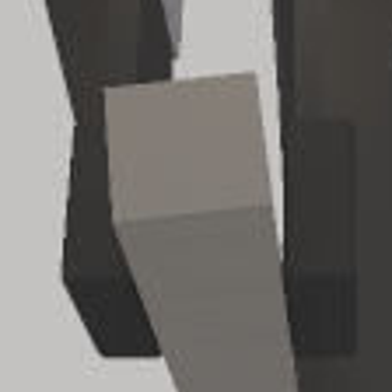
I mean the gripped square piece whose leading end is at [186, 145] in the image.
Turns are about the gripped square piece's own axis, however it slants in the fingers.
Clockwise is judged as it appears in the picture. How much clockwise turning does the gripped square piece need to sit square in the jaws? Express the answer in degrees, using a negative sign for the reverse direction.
6.9
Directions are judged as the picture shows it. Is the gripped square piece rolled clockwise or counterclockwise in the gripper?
Counterclockwise
